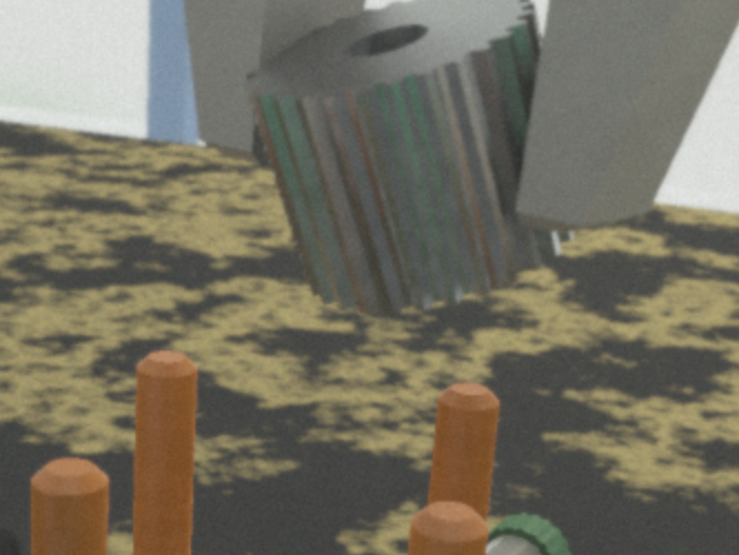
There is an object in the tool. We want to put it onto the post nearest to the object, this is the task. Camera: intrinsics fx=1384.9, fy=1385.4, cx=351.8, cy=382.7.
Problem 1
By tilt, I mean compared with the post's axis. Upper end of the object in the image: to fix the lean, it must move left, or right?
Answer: right
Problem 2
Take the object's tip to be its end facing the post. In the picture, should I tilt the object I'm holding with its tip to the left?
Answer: Yes
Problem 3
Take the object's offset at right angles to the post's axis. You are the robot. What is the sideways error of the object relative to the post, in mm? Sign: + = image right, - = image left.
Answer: -3 mm
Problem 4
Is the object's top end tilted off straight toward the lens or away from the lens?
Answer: Toward the lens, 12 degrees.
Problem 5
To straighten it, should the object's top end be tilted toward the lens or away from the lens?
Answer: Away from the lens, 12 degrees.
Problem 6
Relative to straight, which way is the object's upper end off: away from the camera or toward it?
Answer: Its upper end is off toward the camera.
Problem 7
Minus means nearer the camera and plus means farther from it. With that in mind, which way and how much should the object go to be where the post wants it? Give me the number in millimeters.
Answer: -10 mm
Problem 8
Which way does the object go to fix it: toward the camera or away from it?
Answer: Toward the camera, 10 mm.
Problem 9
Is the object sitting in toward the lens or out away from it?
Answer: out
